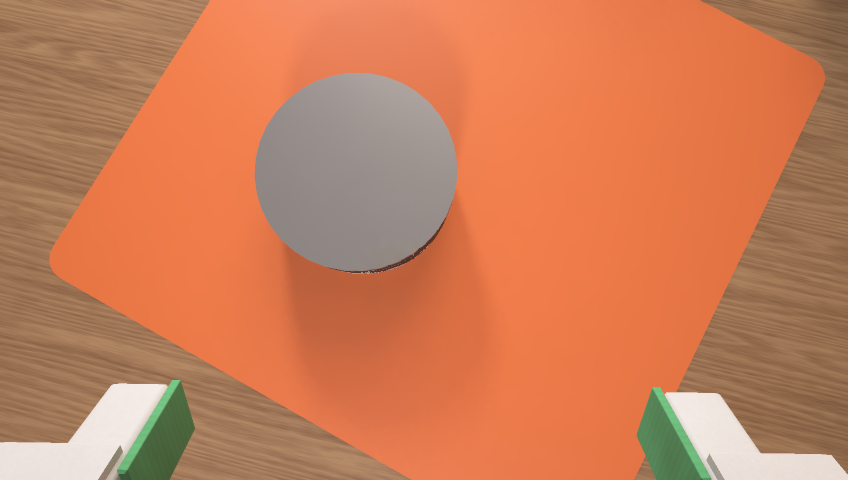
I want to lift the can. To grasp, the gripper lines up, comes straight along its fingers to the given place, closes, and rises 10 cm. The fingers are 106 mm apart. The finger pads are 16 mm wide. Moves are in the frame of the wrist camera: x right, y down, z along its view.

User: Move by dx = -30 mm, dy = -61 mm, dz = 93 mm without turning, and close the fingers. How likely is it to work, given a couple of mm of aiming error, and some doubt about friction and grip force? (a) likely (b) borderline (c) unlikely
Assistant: a
